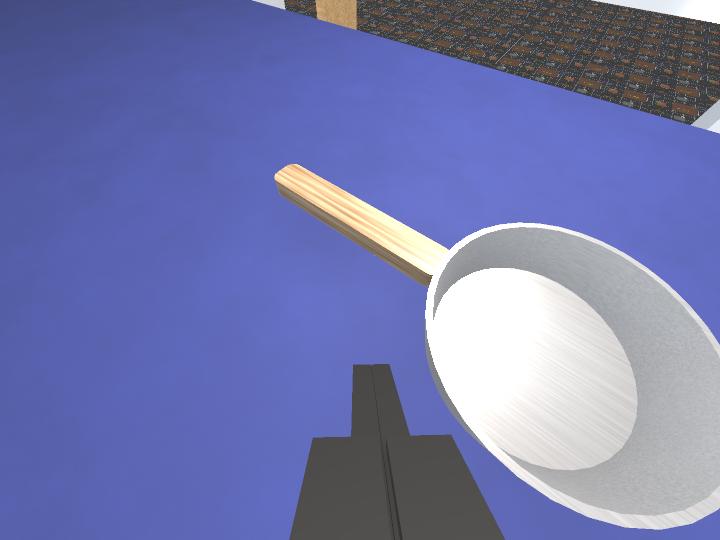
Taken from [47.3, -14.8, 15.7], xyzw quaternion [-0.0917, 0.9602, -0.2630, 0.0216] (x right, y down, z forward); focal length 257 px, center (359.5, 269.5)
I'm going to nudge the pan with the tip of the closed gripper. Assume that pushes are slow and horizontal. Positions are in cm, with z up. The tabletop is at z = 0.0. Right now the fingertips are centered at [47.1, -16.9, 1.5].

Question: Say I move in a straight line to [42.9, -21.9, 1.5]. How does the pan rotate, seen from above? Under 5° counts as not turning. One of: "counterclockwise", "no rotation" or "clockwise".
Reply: clockwise

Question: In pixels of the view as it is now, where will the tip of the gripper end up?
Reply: [452, 303]
